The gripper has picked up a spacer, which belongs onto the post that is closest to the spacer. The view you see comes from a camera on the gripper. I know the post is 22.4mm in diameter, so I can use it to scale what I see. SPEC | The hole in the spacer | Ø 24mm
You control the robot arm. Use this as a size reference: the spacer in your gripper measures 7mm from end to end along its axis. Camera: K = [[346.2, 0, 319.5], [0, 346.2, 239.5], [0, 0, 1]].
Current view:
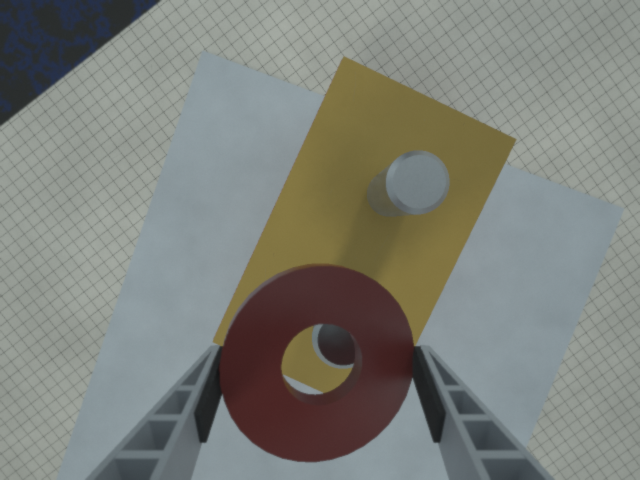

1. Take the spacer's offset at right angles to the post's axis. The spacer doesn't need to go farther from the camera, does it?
Yes, it does.
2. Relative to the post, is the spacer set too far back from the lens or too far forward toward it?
Too far forward toward the lens, 1 mm.
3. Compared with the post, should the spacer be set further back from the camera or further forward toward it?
Further back
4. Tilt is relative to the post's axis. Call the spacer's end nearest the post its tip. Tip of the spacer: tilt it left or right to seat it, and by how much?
Right by 12°
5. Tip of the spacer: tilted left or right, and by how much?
Left by 12°
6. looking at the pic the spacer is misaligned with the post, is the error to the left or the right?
to the left
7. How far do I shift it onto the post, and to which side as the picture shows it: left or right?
9 mm to the right
